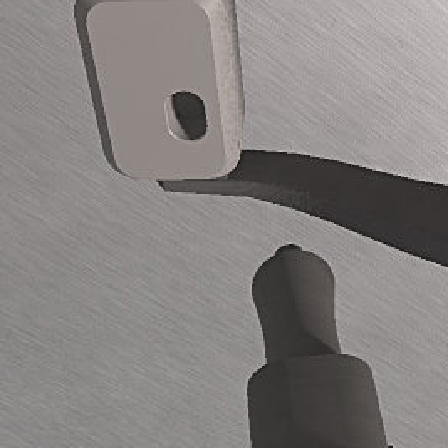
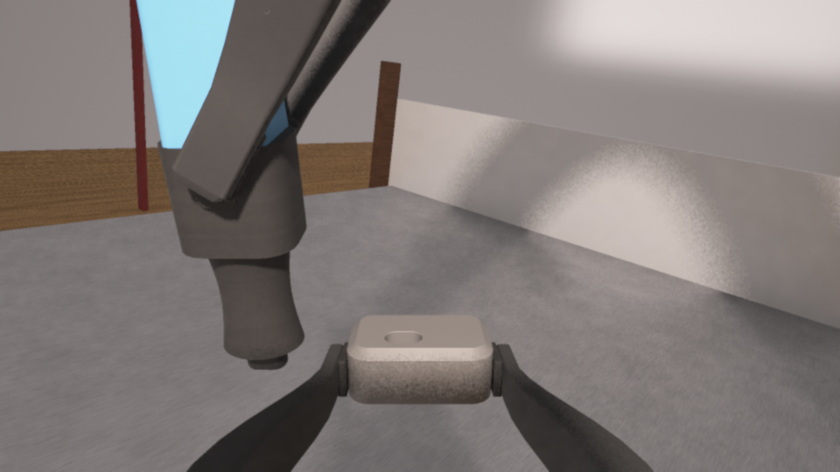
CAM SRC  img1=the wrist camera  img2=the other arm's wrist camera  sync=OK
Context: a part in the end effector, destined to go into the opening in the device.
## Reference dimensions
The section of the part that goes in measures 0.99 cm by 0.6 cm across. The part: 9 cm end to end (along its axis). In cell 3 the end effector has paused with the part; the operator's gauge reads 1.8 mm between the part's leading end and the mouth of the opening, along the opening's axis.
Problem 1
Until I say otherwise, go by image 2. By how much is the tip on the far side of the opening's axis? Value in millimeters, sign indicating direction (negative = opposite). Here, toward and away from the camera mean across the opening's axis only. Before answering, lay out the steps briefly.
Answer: Image 2: tip at [268, 362], opening at [403, 337]
Image 1: tip at [289, 262], opening at [186, 117]
Let g be the gap along the axis, d the offset away from image 2's camera, and s the offset to the right in image 2
s ≈ -35.4 mm
In image 2 it looks -5.6 mm out along the axis: 0.88 g + 0.48 d + 0.07 s = -5.6
In image 1 it looks 24.3 mm across the axis (right is positive): -0.9 d - 0.43 s = 24.3
Solving: g = 2.0 mm, d = -10.1 mm
Final answer: -10.1
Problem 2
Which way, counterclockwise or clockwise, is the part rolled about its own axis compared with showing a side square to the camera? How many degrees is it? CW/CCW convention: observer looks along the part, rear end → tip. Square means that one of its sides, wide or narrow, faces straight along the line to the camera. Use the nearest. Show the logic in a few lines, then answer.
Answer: Across its tip, its midline runs from [250, 362] to [286, 362]
Square to the camera, that would run from [249, 366] to [287, 358]
So it's rolled about 22° clockwise
Final answer: Clockwise, 22°
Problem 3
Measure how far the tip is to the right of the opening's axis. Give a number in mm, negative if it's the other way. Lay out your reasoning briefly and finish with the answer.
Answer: Tip at [268, 362], opening at [403, 337]
Gap along the axis ≈ 1.8 mm
Pushed straight in, it lands at [269, 368]
Its miss has a component of 135.5 px left
Scale that way ≈ 3.83 px/mm
Offset = 135.5 / 3.83 = 35.4 mm
Final answer: -35.4
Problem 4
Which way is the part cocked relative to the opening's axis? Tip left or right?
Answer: Right
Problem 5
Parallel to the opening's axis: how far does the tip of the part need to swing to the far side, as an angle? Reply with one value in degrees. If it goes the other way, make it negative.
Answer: -7
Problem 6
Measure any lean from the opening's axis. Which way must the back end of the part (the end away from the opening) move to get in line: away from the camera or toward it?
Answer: Away from the camera
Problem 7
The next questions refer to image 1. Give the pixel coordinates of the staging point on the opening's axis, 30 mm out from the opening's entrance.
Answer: [164, 232]
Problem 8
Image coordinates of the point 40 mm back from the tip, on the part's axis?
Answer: [314, 431]
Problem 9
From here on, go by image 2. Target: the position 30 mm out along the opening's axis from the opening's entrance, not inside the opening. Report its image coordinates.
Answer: [402, 234]
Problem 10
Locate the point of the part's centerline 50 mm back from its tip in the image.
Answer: [235, 169]
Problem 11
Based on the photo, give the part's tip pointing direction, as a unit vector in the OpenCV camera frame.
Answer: [0.01, 0.90, 0.43]
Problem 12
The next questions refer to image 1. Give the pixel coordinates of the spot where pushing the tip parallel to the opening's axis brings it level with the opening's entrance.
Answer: [289, 255]
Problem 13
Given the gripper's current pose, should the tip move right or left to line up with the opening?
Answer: Left
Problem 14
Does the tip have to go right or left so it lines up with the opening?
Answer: Left
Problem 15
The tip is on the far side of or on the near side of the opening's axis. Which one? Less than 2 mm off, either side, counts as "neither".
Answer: Far side
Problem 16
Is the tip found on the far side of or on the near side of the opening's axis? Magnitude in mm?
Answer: Far side, 30.0 mm
